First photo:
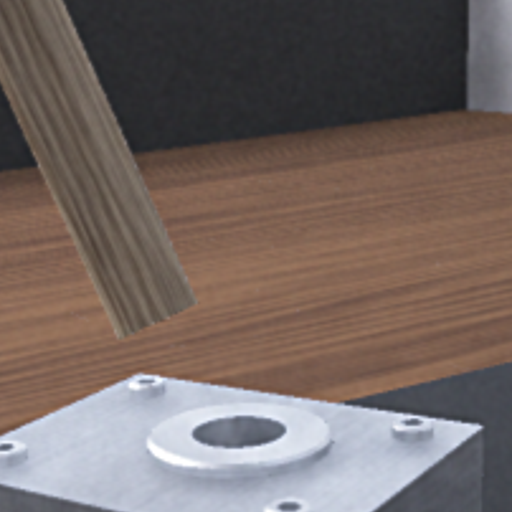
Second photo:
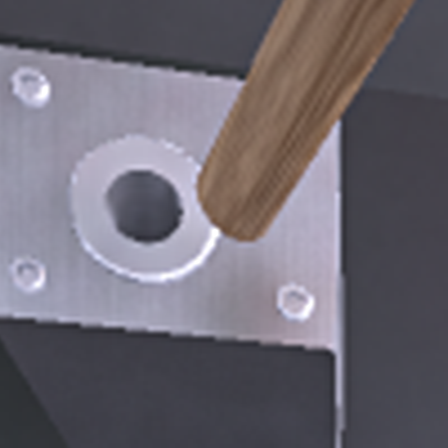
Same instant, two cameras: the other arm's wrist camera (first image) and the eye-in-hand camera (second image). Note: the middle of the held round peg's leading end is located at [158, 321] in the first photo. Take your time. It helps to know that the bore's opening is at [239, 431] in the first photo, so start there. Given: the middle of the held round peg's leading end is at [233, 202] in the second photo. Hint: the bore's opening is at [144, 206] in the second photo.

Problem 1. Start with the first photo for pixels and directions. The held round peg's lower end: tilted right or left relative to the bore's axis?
Right
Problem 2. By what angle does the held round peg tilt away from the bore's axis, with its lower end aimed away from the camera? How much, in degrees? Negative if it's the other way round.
-14
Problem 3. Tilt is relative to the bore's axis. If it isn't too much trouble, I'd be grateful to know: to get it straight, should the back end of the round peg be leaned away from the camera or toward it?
Toward
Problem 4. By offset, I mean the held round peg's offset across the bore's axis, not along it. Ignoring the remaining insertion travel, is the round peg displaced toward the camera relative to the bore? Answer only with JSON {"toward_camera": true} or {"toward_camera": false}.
{"toward_camera": false}
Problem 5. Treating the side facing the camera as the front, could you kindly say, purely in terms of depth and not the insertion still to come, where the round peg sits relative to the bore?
Behind it
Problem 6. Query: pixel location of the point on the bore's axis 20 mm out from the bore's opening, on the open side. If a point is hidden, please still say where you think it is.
[230, 240]
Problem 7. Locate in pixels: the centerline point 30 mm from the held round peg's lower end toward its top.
[42, 66]
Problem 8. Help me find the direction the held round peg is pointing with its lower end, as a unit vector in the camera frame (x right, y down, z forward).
[0.42, 0.90, 0.10]
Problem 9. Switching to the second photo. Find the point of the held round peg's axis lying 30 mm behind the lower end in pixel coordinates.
[330, 32]
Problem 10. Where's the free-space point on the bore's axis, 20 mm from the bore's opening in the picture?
[107, 88]
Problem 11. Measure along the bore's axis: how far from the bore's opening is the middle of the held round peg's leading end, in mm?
9 mm
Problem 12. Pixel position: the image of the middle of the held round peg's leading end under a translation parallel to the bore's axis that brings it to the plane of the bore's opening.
[242, 249]
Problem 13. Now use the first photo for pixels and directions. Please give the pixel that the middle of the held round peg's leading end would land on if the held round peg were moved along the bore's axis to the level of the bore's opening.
[164, 403]
